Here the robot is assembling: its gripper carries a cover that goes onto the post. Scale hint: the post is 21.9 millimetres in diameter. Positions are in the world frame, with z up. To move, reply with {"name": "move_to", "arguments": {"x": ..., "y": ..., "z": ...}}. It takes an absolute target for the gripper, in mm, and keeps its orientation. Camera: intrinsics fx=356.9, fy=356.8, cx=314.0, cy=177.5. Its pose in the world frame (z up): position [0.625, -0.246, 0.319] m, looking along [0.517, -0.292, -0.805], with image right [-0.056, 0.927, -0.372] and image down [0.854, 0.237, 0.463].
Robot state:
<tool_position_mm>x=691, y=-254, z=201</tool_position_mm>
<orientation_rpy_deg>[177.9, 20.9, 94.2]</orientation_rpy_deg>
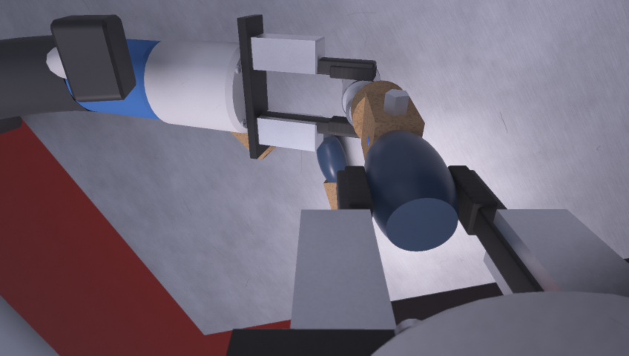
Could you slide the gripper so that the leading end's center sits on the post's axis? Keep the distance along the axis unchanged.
{"name": "move_to", "arguments": {"x": 698, "y": -259, "z": 203}}
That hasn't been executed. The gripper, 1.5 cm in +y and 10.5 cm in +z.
{"name": "move_to", "arguments": {"x": 691, "y": -239, "z": 306}}
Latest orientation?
[177.9, 20.9, 94.2]
